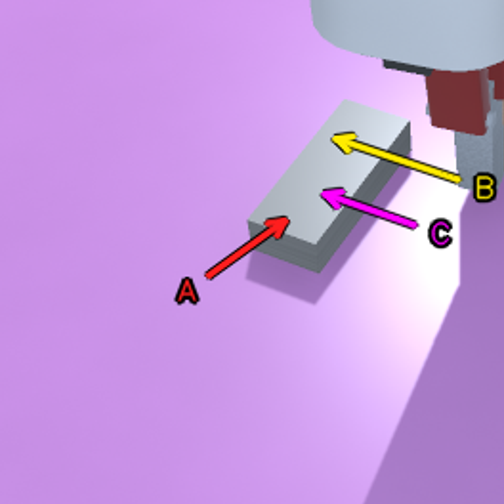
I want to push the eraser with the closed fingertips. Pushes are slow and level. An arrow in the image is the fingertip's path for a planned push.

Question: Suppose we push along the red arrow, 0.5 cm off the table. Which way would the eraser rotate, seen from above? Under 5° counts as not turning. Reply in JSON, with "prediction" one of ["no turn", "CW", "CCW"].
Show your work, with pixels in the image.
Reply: The push goes from (208, 275) to (284, 220).
In the image, it goes mostly right.
The center of mass is at (332, 183).
The push's line passes through the center of mass.
Pushing right, through the center of mass, slides it with almost no turn.
Answer: {"prediction": "no turn"}
